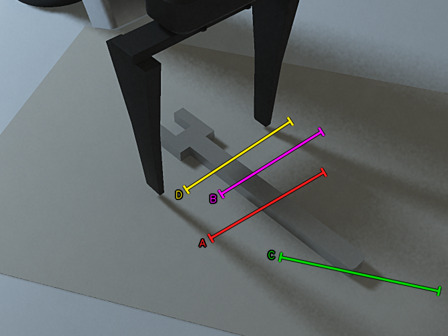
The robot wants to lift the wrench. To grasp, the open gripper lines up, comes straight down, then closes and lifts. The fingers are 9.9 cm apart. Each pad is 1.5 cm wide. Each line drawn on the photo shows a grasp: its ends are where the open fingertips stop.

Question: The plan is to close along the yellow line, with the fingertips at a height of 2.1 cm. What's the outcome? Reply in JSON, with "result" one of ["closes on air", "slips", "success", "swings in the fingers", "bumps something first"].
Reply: {"result": "closes on air"}
